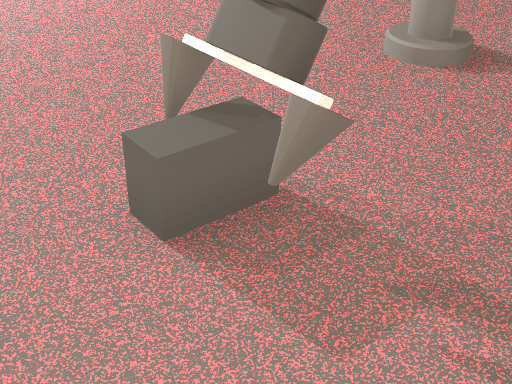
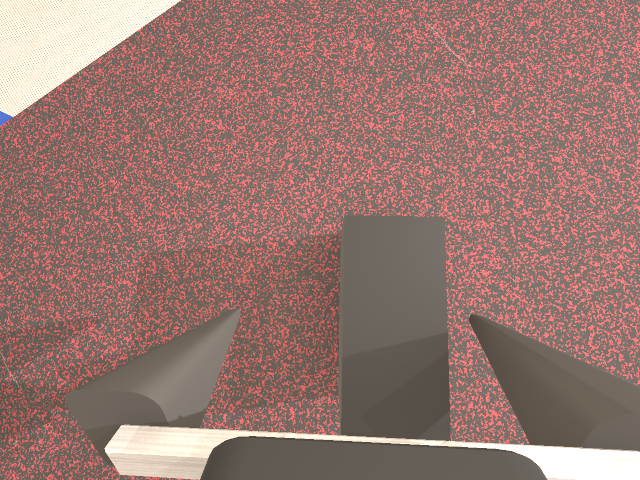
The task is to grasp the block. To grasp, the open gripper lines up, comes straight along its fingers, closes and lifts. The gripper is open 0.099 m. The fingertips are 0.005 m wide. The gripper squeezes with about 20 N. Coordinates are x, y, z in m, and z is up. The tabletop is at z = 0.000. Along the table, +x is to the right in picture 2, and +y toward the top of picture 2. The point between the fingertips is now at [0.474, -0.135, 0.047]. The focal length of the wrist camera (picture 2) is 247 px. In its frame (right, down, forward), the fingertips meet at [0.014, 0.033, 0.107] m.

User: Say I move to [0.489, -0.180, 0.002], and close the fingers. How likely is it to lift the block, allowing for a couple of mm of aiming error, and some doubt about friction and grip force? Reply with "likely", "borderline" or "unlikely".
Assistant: borderline

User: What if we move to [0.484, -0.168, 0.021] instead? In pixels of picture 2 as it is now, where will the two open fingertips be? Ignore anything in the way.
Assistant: [275, 368] and [466, 375]

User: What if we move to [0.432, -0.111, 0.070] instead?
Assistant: [107, 257] and [377, 259]
